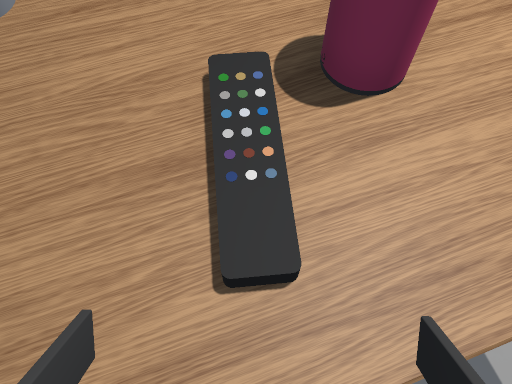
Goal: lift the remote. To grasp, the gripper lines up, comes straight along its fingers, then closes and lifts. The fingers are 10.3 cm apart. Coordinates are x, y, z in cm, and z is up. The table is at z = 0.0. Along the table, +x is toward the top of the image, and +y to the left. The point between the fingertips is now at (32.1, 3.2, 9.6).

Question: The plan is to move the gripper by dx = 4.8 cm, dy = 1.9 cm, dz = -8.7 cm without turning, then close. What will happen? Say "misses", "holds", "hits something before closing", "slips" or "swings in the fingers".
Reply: holds

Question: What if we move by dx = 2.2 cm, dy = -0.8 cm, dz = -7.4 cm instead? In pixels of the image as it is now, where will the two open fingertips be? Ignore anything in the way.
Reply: (167, 314) and (374, 319)

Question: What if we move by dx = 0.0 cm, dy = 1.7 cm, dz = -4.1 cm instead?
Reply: (86, 351) and (341, 356)

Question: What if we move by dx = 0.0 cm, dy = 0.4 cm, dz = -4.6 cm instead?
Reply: (120, 353) and (369, 358)
